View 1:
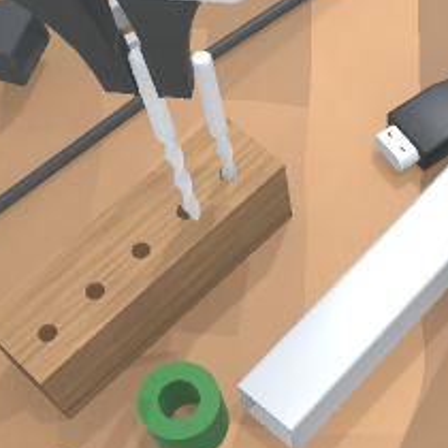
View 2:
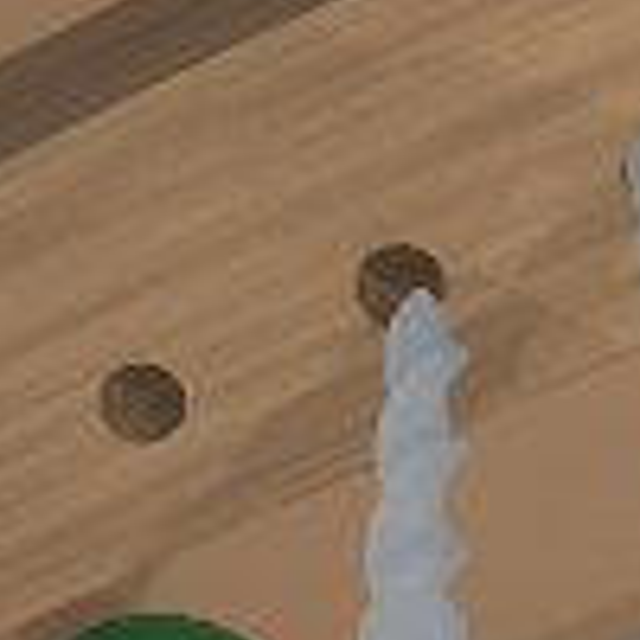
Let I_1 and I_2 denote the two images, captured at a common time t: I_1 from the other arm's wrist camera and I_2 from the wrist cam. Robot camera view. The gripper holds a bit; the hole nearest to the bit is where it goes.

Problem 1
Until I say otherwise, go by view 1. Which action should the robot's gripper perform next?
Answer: Shift the bit 1.7 mm left and 2.0 mm away from the camera. Then slide it straight in.
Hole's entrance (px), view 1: (185, 211)
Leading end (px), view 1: (193, 214)
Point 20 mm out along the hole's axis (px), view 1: (172, 171)
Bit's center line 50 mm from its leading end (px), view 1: (154, 100)
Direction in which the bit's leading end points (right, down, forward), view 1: [0.04, 0.40, 0.92]
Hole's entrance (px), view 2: (399, 286)
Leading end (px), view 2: (428, 325)
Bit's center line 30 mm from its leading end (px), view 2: (416, 567)
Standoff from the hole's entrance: 0.7 mm
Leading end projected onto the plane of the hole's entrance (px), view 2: (428, 320)
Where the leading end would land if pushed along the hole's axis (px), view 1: (193, 215)

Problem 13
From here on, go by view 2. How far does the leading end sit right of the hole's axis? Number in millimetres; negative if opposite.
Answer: 1.7

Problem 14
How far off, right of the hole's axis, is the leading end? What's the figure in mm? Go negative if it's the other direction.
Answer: 1.7
